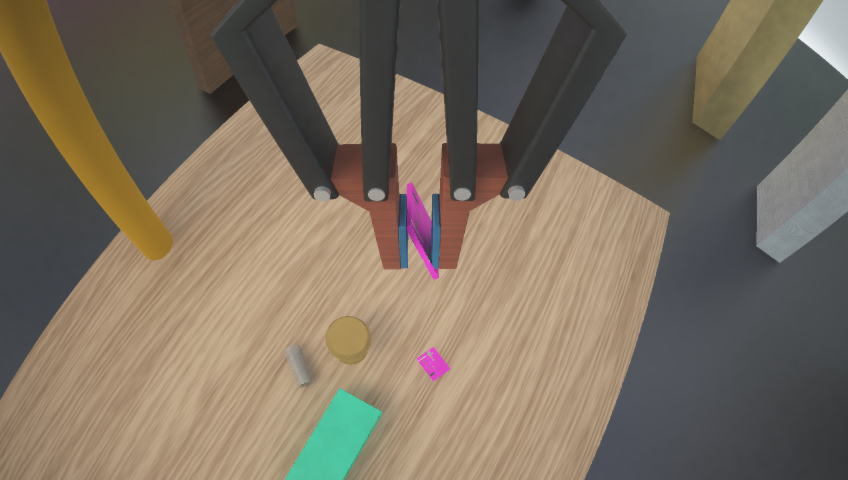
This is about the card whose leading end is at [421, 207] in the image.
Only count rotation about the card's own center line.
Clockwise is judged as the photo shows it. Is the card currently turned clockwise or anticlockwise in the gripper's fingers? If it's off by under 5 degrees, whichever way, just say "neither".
Anticlockwise

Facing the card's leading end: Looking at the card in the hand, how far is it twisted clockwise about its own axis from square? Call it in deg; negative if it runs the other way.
24

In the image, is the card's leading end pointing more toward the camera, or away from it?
Away

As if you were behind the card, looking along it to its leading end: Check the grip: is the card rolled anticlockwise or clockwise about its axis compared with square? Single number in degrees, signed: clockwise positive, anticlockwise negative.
-24

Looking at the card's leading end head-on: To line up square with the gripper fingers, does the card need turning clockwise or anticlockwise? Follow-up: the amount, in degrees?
Anticlockwise, 24 degrees
